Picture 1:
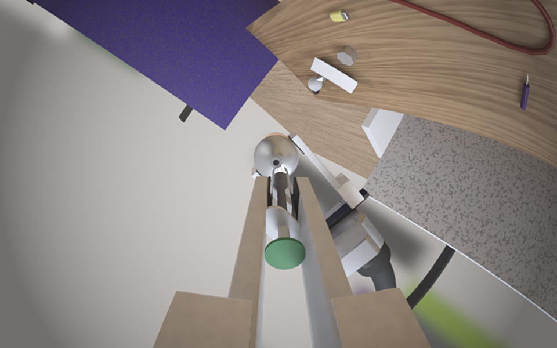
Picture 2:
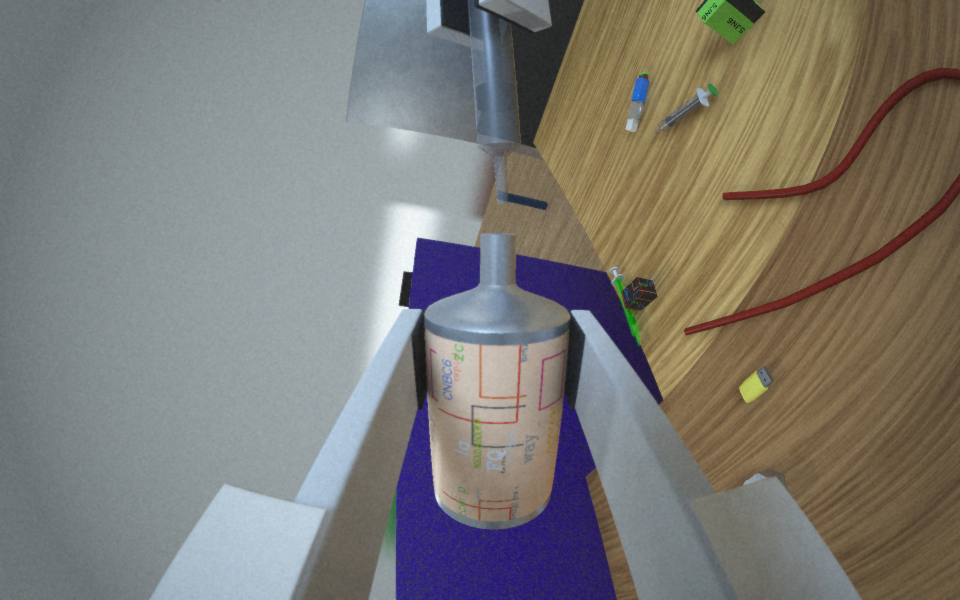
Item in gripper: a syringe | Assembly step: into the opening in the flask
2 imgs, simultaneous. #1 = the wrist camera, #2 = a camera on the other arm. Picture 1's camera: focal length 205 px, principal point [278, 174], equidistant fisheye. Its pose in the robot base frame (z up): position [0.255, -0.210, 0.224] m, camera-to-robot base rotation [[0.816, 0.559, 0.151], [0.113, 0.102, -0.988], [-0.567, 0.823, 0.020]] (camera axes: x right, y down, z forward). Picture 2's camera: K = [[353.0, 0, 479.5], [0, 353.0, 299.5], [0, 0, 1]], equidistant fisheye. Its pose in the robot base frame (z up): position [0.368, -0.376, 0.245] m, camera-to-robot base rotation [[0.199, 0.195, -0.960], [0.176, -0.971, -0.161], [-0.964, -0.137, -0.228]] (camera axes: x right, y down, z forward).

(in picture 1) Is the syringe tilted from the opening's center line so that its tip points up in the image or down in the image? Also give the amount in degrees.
5.7 degrees up
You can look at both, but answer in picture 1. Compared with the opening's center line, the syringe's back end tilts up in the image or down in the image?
down
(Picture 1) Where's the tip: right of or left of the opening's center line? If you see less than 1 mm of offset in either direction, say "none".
right
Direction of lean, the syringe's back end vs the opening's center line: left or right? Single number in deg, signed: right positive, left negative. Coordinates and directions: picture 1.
0.0
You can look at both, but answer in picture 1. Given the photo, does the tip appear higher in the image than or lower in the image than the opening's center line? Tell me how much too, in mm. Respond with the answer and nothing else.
1.5 mm lower
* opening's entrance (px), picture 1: [276, 162]
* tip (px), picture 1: [279, 166]
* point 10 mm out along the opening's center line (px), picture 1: [276, 165]
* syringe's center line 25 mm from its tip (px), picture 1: [280, 178]
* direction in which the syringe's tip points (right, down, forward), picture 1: [-0.01, -0.34, 0.94]
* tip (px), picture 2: [502, 204]
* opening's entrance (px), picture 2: [498, 233]
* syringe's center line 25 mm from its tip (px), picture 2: [497, 113]
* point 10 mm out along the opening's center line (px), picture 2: [498, 197]
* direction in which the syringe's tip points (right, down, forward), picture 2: [0.06, 0.96, 0.27]
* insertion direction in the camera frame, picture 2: [-0.01, 0.98, 0.20]
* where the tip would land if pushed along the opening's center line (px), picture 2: [502, 233]
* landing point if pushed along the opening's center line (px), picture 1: [279, 164]
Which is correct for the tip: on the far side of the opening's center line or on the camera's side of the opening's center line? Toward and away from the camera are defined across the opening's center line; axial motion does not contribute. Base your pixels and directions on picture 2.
camera's side
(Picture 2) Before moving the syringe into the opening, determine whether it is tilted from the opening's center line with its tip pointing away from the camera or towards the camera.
away
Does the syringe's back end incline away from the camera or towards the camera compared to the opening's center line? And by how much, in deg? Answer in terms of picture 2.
4.4 degrees towards
